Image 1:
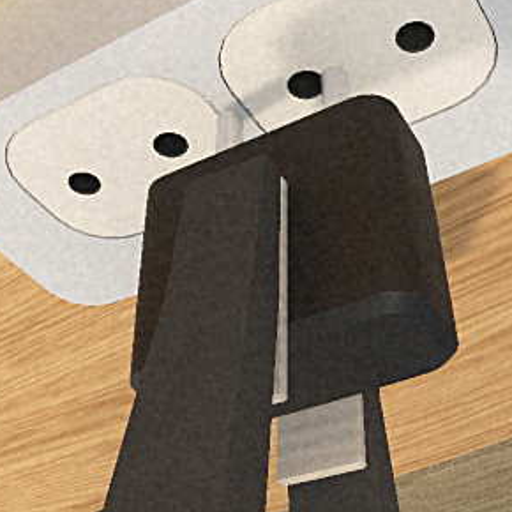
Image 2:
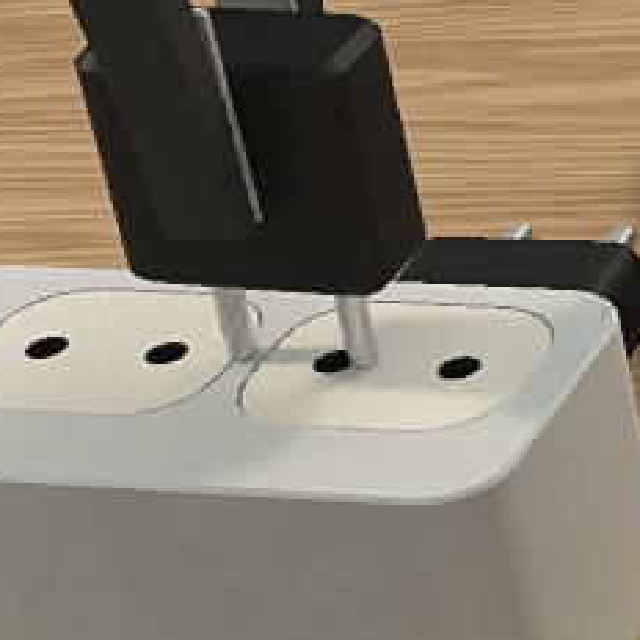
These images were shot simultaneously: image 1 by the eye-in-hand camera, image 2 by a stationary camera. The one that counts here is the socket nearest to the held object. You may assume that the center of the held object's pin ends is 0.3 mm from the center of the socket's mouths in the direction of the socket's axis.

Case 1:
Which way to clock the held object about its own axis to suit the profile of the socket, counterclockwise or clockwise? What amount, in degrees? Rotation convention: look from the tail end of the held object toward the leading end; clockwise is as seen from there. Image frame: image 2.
counterclockwise, 1°
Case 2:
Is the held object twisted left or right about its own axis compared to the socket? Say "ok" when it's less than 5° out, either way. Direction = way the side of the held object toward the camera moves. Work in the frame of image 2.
ok
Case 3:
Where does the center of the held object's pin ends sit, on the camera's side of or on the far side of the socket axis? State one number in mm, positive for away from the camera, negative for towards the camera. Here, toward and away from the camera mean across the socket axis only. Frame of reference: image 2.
8
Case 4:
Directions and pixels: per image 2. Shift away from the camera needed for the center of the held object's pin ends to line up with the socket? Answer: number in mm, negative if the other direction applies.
-8
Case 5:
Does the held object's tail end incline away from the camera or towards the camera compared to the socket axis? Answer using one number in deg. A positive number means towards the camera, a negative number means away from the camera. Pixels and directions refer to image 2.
1
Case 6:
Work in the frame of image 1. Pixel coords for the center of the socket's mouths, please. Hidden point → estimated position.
[359, 61]
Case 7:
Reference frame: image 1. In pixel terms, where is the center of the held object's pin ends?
[280, 97]
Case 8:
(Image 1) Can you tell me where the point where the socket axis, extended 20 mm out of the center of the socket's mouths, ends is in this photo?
[370, 153]
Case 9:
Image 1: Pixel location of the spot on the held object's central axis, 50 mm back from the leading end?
[290, 371]
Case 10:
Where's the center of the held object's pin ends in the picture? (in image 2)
[304, 358]
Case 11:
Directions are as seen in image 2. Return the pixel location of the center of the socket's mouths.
[396, 364]
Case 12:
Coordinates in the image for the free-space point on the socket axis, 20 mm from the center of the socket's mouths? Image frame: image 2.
[366, 241]
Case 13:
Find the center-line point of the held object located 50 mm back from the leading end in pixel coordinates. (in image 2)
[227, 43]
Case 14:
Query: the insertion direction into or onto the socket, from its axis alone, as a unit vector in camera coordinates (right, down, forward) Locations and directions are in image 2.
[0.09, 0.87, 0.48]
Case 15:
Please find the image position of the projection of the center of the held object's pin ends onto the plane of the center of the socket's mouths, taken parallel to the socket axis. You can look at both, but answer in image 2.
[304, 360]
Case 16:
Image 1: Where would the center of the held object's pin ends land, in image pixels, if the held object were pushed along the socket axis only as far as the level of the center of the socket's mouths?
[280, 96]
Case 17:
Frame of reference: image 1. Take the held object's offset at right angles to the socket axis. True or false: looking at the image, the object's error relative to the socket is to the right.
False
